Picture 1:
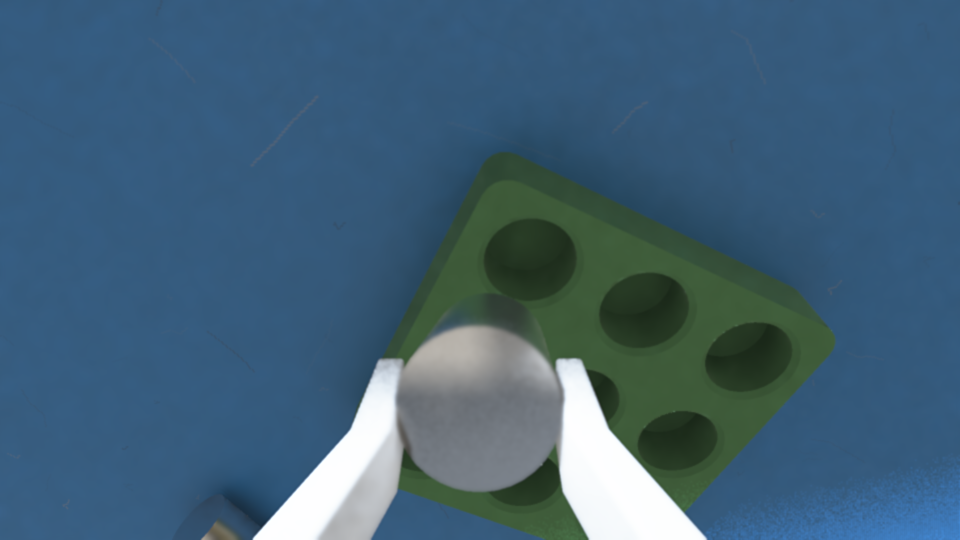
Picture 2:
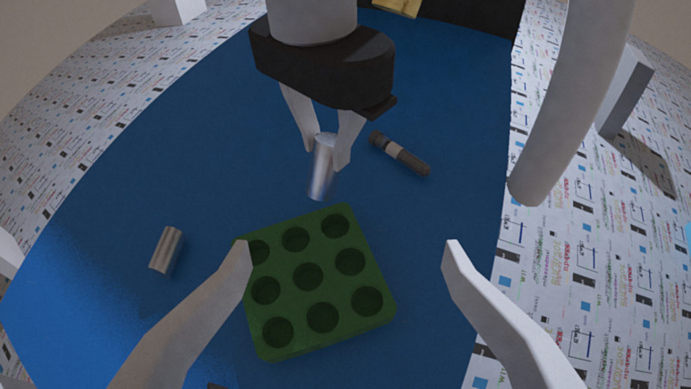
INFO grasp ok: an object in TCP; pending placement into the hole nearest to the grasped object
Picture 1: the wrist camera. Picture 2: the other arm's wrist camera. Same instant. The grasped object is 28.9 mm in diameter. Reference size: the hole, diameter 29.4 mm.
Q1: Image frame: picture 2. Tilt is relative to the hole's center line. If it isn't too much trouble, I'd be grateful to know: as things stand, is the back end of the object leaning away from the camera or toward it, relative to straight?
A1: Away
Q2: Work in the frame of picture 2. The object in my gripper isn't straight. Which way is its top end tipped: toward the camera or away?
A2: Away from the camera.
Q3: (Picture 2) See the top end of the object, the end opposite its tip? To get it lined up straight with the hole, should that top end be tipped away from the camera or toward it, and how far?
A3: Toward the camera, 17.8 degrees.
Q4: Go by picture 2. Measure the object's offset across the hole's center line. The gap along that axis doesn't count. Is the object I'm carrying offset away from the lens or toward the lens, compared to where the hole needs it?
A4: It's offset away from the lens.
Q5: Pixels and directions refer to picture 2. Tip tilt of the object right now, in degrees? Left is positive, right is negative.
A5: +17.5°
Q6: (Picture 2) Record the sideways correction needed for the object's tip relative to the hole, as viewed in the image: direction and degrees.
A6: Right, 17.5°
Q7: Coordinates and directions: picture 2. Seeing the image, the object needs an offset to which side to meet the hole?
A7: The right
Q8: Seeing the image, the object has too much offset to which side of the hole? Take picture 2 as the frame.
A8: The left
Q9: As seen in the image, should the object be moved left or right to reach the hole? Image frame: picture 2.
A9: Right
